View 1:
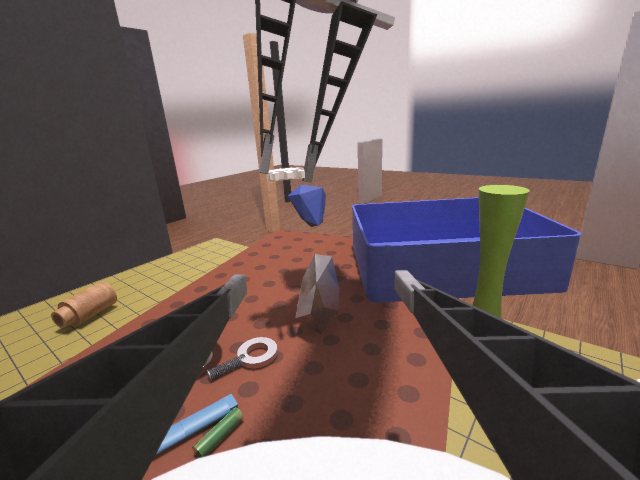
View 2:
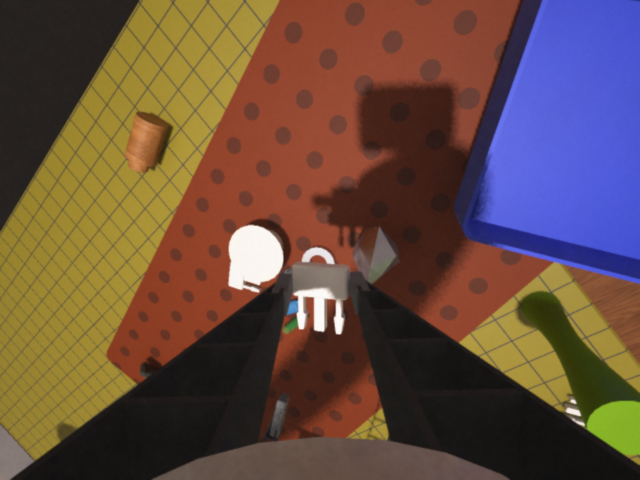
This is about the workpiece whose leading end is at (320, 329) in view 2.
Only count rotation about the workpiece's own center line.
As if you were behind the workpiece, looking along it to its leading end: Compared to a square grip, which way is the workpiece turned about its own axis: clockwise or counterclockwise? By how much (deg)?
clockwise, 16°
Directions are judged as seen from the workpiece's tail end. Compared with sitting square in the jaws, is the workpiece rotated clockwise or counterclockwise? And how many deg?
clockwise, 16°
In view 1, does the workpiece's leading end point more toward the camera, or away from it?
toward
